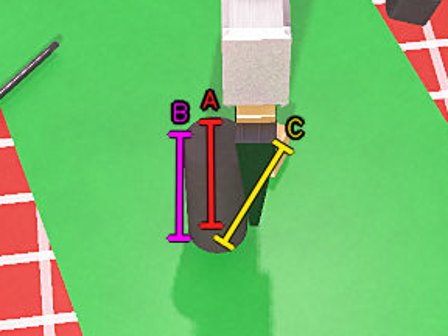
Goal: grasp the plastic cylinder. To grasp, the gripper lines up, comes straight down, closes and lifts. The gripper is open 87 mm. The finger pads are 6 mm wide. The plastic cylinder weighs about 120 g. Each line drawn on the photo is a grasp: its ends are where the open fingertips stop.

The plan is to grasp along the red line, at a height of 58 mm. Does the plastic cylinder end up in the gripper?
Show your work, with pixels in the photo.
Open fingertips: (210, 122) and (211, 225)
Way in: clear.
The fingers overlap it by 41 mm from their tips.
Width at the pads: 41 mm
Once gripped, the pads press on it head-on.
Weight: about 120 g
Center of mass: (216, 187), 3 mm horizontally from the middle of where it's gripped
The pads can hold that.
Answer: Yes.
